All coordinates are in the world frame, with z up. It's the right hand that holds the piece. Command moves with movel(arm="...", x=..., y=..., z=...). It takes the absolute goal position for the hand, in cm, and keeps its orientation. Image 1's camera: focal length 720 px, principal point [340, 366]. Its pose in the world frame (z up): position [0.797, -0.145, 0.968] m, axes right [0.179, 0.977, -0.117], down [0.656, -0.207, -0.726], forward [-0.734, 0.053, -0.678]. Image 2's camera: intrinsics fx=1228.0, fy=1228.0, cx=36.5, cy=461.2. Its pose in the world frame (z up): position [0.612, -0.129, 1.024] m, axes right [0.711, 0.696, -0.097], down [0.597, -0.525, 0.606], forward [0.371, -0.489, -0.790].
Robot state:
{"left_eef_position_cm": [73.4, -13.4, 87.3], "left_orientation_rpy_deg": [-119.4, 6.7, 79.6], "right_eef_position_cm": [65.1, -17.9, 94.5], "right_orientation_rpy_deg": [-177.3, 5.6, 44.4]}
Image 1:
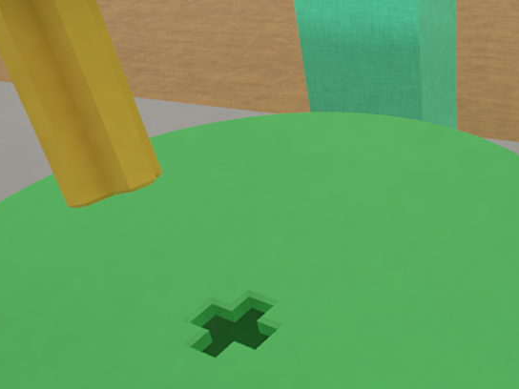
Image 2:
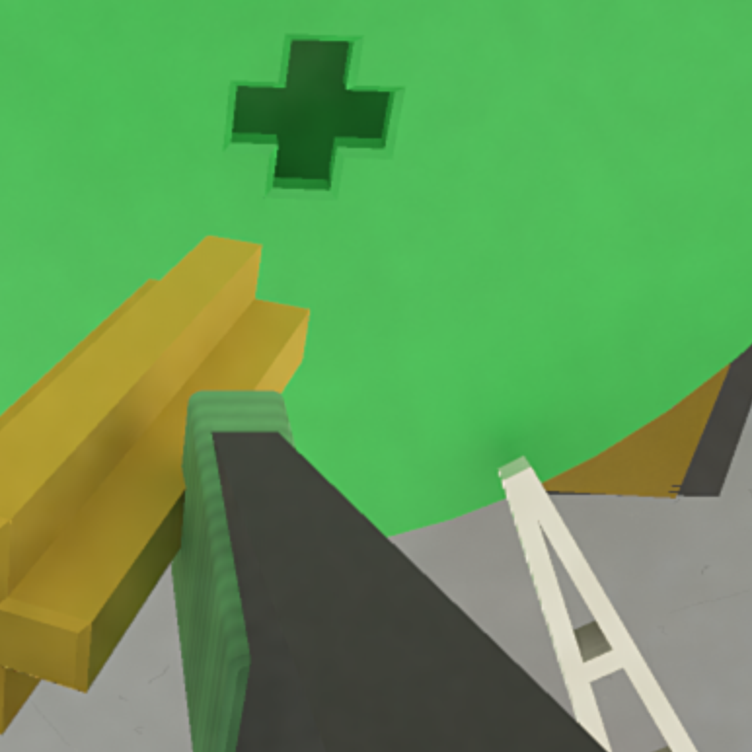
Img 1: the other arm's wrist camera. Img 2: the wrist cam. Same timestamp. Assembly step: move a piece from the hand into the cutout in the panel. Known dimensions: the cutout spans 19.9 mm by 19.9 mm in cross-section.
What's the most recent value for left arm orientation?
[-119.4, 6.7, 79.6]
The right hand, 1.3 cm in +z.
movel(arm="right", x=65.1, y=-17.9, z=95.8)
